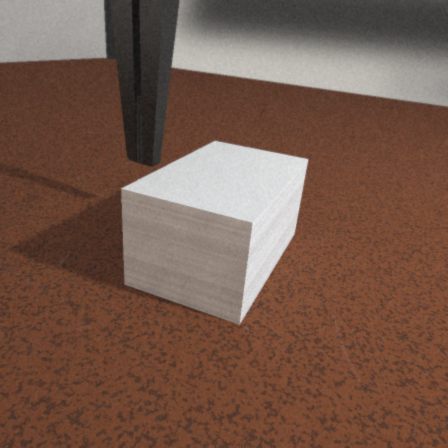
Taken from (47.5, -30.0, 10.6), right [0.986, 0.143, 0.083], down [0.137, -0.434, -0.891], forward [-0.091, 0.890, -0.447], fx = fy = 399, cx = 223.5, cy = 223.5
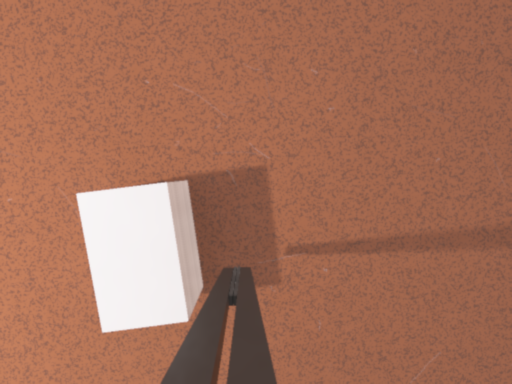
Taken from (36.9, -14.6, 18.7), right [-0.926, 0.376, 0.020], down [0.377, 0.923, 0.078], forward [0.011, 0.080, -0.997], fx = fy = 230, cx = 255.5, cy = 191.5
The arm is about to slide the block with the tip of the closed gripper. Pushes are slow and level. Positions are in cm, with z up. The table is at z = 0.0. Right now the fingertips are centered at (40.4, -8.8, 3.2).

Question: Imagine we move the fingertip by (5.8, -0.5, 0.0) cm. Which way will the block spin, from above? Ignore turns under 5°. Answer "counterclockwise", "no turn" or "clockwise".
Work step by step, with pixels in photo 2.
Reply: The push goes from (237, 270) to (157, 295).
In photo 2, it goes mostly left.
The center of mass is at (149, 247). Projected to the push's height, it's at (144, 251).
The push's line passes below the center of mass.
Pushing left, below the center of mass, turns it clockwise.
Answer: clockwise
